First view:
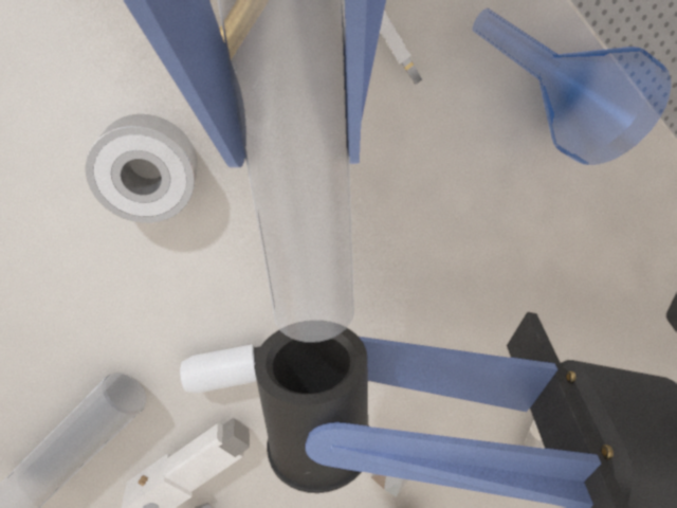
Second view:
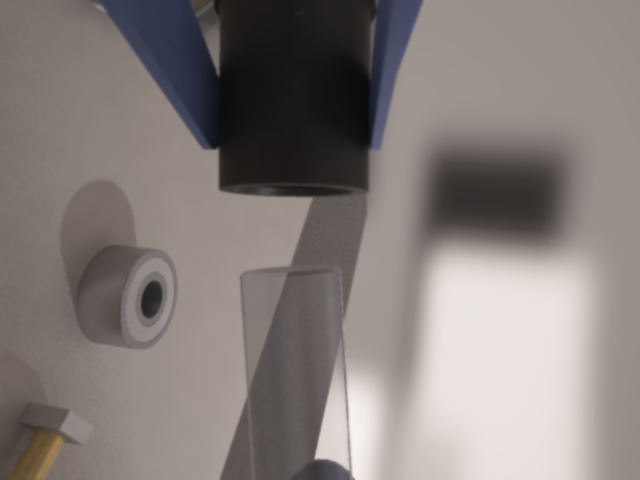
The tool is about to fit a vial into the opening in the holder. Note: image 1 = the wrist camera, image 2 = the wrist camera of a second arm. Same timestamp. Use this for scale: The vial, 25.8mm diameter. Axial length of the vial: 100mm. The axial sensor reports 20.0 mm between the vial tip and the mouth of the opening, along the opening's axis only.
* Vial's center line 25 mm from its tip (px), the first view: [308, 252]
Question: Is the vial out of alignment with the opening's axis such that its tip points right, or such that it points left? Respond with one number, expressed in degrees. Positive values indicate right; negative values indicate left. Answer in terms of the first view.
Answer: +1
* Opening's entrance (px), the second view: [294, 191]
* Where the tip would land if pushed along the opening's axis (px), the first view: [318, 356]
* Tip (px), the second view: [290, 268]
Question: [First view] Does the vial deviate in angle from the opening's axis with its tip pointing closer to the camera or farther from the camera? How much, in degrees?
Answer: 4° farther
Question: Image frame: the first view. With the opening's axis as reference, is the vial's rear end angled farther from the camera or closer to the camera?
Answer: Closer
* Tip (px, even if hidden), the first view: [314, 313]
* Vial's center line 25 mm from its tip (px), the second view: [296, 365]
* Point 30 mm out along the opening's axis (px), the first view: [303, 290]
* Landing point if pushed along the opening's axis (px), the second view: [290, 190]
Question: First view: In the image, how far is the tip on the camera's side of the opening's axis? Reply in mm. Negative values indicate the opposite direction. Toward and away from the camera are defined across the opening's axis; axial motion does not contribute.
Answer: 0
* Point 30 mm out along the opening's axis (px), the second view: [293, 305]
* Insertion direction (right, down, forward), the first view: [0.03, 0.82, 0.58]
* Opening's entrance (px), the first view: [311, 358]
